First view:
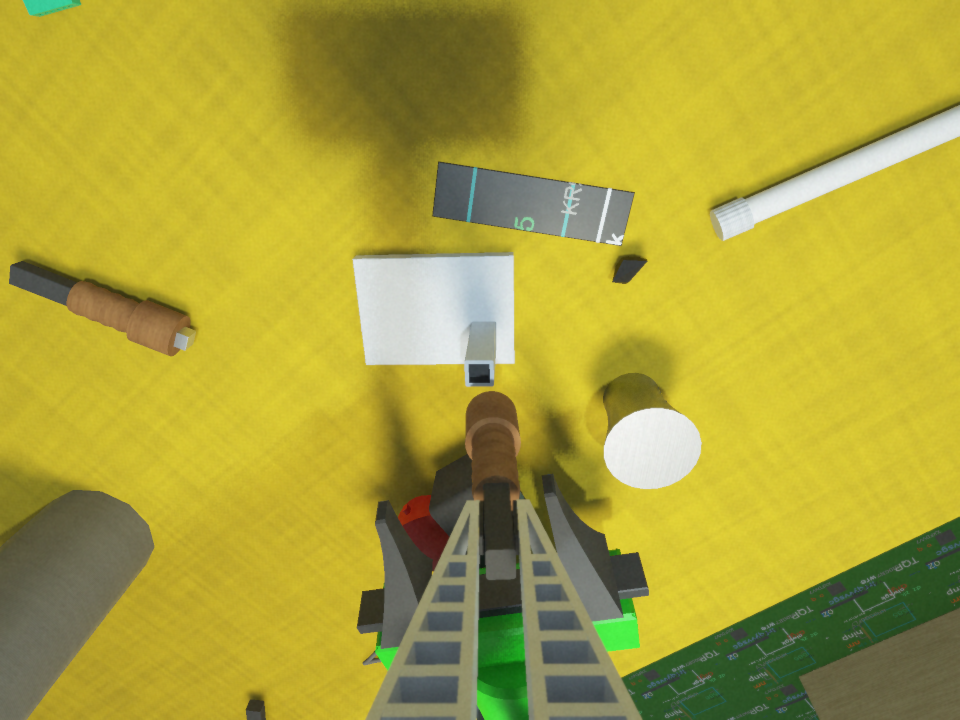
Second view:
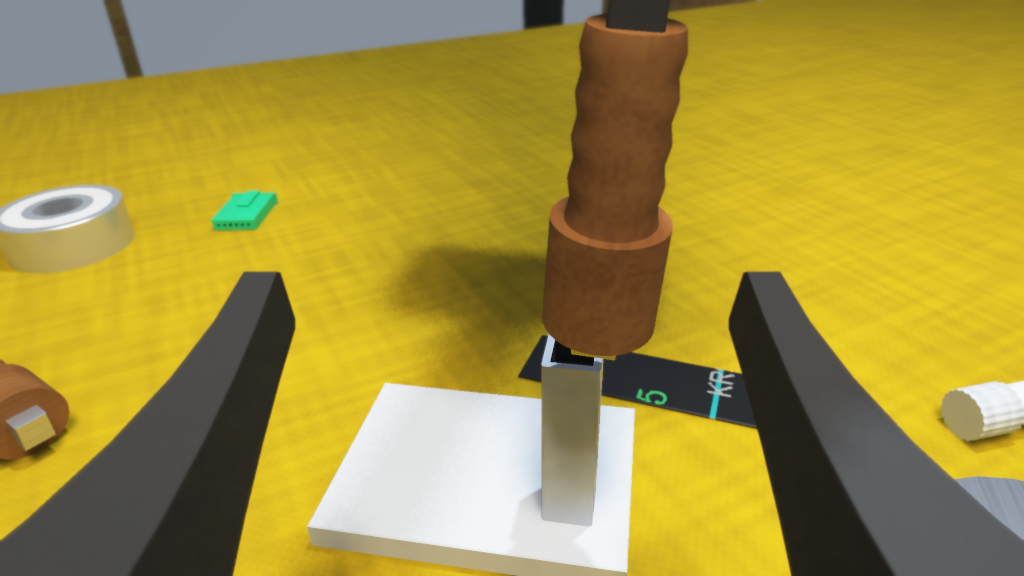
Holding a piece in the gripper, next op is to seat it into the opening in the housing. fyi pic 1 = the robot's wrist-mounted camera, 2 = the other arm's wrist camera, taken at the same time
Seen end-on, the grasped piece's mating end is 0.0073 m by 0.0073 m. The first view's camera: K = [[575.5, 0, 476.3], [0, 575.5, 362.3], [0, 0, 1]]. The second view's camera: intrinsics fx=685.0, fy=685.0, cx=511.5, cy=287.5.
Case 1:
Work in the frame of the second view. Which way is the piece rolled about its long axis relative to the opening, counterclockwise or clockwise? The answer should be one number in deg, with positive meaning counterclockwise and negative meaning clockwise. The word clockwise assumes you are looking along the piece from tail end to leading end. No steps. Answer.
0.0

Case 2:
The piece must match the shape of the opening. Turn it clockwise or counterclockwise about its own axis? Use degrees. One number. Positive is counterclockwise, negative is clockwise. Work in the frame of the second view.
0.0

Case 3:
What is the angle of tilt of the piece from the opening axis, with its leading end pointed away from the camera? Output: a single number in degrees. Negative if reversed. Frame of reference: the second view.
0.5

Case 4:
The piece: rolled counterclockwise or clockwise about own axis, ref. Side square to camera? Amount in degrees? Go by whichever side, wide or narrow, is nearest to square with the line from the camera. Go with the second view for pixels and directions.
clockwise, 0.3°

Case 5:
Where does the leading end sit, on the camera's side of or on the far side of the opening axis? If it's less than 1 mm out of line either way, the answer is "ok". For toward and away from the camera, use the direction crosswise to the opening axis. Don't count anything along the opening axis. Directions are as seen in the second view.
camera's side

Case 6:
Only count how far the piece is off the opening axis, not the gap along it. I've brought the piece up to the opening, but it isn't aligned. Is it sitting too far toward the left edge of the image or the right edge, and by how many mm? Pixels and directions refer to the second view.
The right edge, 4 mm

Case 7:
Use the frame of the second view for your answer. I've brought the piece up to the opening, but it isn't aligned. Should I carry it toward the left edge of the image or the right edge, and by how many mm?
The left edge, 4 mm

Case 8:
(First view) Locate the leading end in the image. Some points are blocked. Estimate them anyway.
[490, 408]

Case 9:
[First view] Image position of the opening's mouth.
[479, 373]

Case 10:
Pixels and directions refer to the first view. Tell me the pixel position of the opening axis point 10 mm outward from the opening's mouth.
[477, 385]

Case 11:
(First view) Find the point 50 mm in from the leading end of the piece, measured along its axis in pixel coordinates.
[496, 493]

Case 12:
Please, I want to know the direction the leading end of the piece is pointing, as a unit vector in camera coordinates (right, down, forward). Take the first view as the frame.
[-0.01, -0.42, 0.91]

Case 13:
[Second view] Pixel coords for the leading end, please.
[594, 344]

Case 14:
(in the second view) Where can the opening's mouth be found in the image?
[573, 351]

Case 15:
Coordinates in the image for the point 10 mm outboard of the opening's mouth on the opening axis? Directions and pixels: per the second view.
[575, 306]

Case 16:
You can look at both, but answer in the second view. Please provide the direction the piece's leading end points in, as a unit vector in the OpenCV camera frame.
[-0.04, 0.85, 0.53]

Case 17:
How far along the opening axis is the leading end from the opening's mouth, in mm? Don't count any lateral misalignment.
9 mm

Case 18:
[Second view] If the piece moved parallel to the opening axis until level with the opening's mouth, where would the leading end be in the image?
[592, 386]

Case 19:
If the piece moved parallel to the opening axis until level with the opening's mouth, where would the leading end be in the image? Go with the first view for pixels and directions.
[491, 396]
